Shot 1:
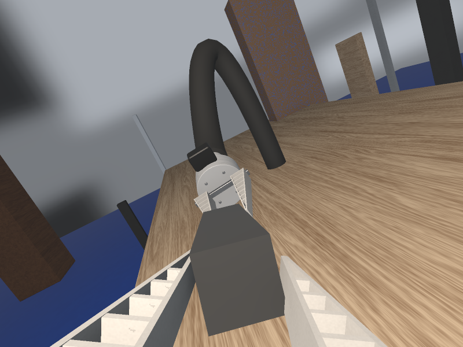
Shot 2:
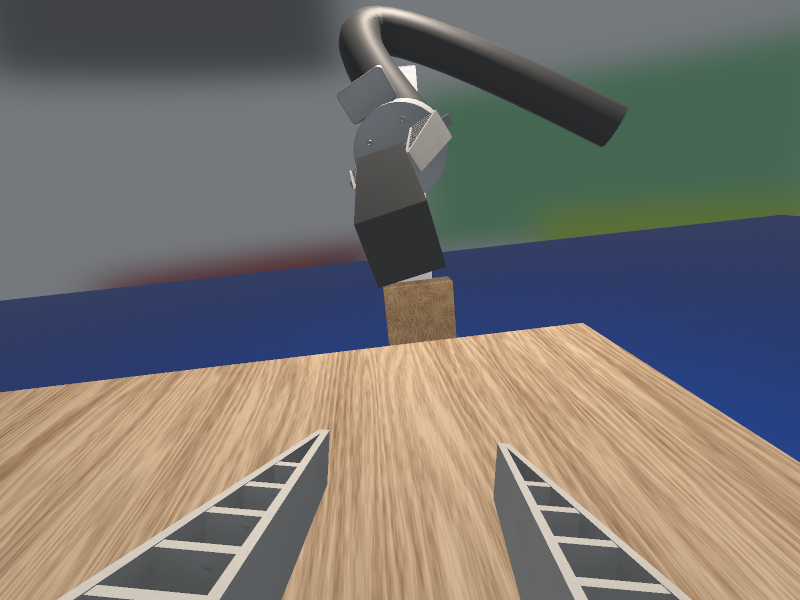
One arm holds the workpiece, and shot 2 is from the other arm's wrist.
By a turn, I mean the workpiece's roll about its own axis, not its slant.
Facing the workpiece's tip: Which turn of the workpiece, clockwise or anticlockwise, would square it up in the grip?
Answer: anticlockwise
